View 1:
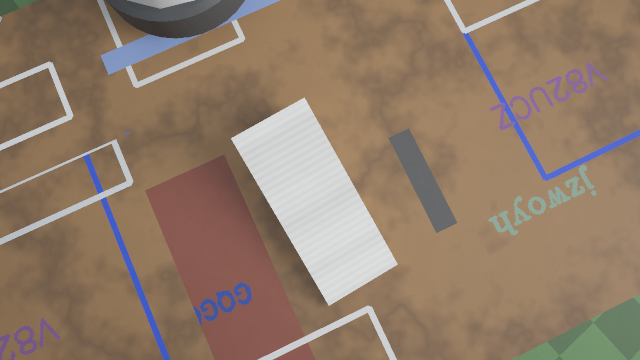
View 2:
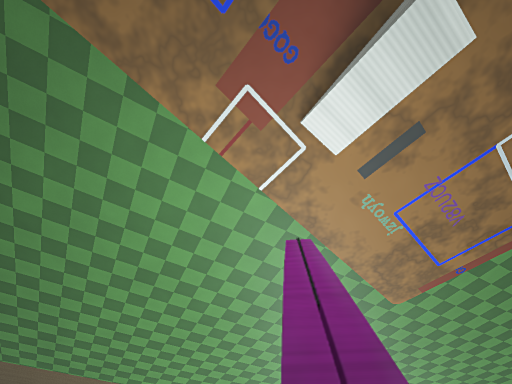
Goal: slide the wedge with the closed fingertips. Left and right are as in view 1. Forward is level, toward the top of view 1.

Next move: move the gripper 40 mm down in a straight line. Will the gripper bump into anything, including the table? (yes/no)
no
